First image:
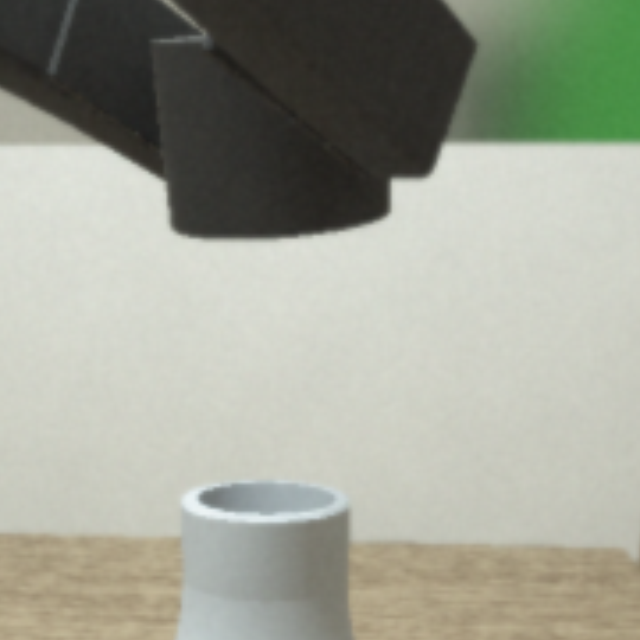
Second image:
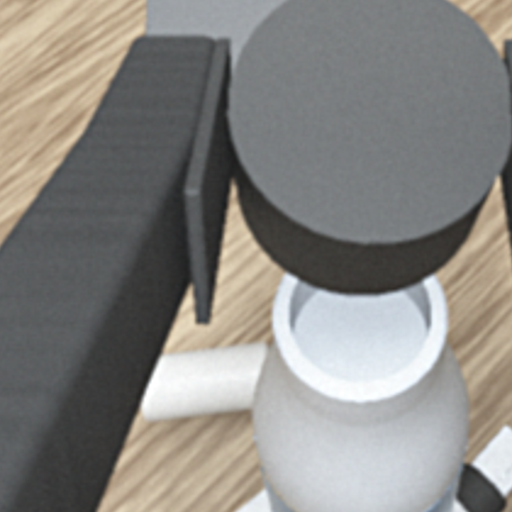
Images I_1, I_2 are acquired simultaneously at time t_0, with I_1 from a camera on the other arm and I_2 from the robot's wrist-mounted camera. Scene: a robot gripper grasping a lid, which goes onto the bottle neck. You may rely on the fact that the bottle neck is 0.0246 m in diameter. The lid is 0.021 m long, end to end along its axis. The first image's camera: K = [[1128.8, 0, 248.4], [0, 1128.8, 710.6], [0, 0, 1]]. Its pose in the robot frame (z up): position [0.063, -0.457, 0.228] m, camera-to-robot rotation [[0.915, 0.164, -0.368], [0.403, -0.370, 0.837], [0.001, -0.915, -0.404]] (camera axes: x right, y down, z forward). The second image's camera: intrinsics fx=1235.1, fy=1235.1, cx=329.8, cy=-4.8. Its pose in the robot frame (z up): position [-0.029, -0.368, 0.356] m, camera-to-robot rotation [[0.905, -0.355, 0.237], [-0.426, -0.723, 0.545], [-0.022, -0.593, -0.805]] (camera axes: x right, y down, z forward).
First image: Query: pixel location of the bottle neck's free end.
(266, 497)
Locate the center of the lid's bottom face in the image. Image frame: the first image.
(280, 219)
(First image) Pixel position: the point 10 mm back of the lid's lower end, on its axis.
(275, 134)
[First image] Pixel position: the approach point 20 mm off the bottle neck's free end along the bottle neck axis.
(267, 353)
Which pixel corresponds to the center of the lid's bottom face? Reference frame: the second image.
(359, 172)
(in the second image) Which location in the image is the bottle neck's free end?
(360, 312)
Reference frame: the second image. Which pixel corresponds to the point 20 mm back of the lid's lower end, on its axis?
(371, 107)
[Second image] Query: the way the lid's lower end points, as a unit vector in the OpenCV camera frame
[-0.04, 0.46, 0.89]
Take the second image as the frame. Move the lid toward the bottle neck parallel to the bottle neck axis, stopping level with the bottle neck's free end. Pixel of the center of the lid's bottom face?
(360, 297)
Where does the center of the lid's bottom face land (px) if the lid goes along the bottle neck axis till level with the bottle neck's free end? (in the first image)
(277, 495)
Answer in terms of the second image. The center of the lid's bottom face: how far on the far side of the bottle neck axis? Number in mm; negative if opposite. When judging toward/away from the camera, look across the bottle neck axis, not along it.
2
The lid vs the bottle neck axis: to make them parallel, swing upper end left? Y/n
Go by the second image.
yes
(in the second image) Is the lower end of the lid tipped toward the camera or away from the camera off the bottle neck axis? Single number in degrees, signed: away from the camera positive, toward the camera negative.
9
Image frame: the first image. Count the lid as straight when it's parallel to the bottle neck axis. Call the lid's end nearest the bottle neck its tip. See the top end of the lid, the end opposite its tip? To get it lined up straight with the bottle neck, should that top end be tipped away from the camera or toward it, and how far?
Away from the camera, 9 degrees.
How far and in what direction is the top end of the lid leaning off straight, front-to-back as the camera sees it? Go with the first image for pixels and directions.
9° toward the camera
